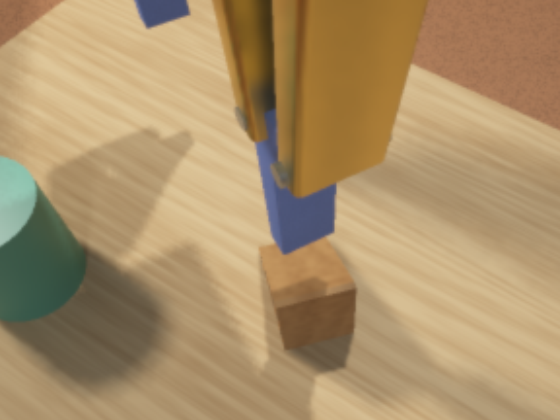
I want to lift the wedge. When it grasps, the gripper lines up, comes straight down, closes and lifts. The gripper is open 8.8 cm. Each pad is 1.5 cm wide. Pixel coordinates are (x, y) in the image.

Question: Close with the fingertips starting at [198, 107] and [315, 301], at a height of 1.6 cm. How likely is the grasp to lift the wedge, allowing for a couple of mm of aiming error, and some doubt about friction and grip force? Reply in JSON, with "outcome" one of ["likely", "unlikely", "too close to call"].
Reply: {"outcome": "unlikely"}
